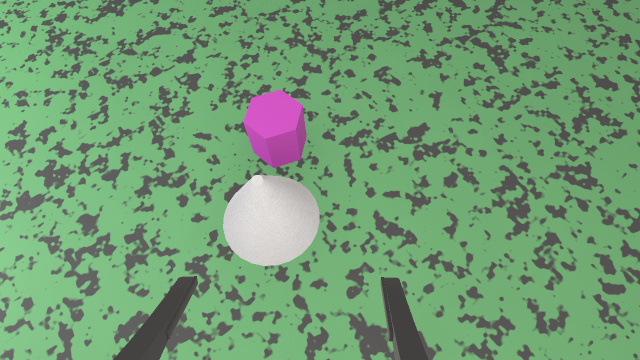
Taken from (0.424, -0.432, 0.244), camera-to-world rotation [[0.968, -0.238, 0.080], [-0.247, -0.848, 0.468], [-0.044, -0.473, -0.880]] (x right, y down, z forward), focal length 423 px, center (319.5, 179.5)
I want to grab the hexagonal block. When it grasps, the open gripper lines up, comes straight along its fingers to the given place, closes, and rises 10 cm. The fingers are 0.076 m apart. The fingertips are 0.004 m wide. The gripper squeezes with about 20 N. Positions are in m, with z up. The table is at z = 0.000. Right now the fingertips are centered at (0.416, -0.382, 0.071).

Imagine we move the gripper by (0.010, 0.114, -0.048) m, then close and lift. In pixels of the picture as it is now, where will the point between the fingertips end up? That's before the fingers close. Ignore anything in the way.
(273, 125)

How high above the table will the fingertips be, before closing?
0.023 m

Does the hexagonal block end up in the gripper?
Yes
